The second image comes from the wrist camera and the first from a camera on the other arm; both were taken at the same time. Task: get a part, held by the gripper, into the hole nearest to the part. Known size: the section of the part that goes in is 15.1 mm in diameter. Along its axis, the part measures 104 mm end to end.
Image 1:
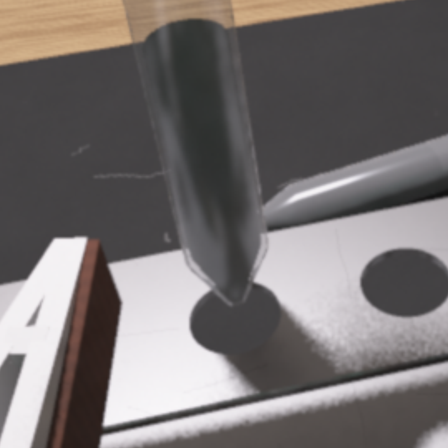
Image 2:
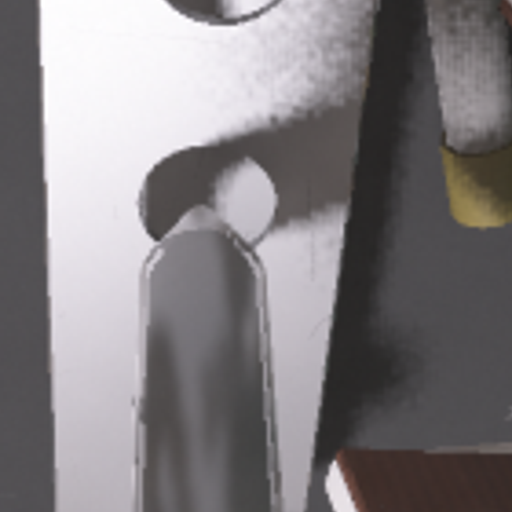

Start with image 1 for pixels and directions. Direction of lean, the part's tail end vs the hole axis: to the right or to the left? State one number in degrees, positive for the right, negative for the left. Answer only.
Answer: 0

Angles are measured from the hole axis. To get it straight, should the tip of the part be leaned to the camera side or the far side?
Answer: Lean it 2° to the camera side.

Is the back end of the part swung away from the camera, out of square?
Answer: No
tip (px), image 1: (235, 298)
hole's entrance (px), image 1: (235, 315)
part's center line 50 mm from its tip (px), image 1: (193, 80)
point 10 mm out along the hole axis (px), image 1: (227, 278)
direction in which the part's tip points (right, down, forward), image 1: [0.09, 0.82, 0.56]
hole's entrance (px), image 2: (207, 206)
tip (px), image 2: (201, 218)
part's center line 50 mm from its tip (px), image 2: (206, 498)
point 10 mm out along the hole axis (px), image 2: (205, 252)
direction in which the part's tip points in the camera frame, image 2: [-0.01, -0.71, 0.71]
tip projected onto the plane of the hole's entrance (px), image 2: (202, 200)
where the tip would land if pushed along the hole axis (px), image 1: (238, 312)
